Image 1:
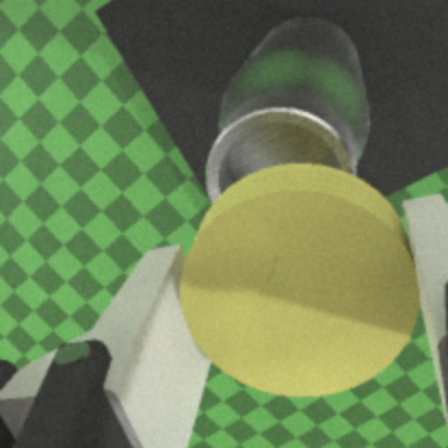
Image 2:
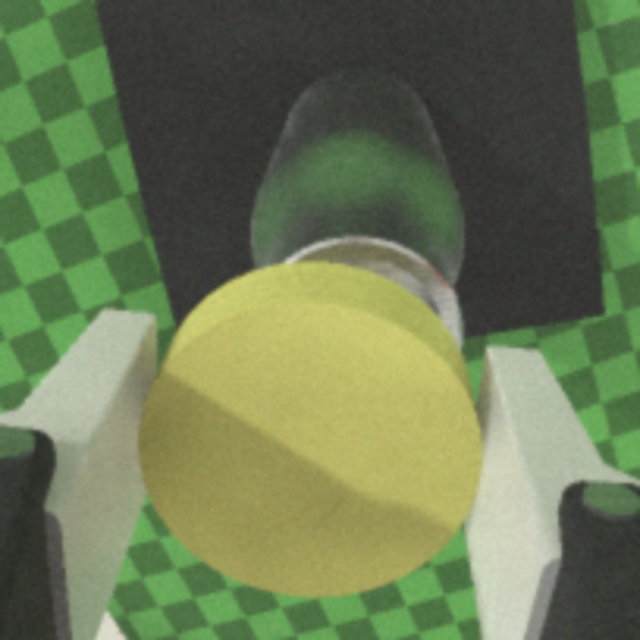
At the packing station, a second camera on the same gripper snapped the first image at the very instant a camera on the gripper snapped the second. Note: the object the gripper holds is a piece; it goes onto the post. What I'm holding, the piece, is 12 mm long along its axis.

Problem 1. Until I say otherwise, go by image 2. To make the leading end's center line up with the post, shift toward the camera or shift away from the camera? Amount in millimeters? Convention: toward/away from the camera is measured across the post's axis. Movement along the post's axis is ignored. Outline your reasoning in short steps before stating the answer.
Image 2: leading end at [314, 408], post at [356, 340]
Image 1: leading end at [302, 266], post at [280, 182]
Let g be the gap along the axis, d the offset away from image 2's camera, and s the offset to the right in image 2
s ≈ -4.8 mm
In image 2 it looks 7.8 mm out along the axis: 0.41 g + 0.91 d + 0.04 s = 7.8
In image 1 it looks 12.5 mm out along the axis: 0.35 g - 0.82 d + 0.45 s = 12.5
Solving: g = 30.4 mm, d = -4.9 mm
=> 4.9 mm away
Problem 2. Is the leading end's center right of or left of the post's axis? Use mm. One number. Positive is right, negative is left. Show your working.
Leading end at [314, 408], post at [356, 340]
Gap along the axis ≈ 30.0 mm
Pushed straight on, it lands at [324, 307]
Its miss has a component of 33.5 px left
Scale that way ≈ 6.98 px/mm
Offset = 33.5 / 6.98 = 4.8 mm
=> -4.8
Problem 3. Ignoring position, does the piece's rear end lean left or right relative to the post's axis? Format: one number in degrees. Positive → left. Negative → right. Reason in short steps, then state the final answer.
Leading end at [314, 408]
10 mm back along its center line: [309, 455]
If it were straight, that would be at [310, 454]
The difference has a component of 0.4 px left
At about 9.64 px/mm, that's 0.4 / 9.64 = 0.0 mm
Its rear end leans asin(0.0 / 10) = 0° that way
=> 0
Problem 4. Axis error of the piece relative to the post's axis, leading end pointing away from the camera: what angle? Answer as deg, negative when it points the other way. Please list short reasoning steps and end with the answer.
If it were straight, the piece would be seen about 29° from end-on
It's seen about 29° from end-on
Its rear end leans 29 - 29 = 0°
=> 0
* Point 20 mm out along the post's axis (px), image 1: [271, 221]
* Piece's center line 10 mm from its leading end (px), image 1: [299, 297]
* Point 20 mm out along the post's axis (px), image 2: [355, 406]
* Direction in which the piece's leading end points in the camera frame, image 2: [0.00, -0.40, 0.92]
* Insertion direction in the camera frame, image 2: [0.00, -0.40, 0.92]
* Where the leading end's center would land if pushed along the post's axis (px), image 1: [309, 198]
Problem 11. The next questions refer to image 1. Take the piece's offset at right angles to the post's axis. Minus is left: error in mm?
6.4 mm
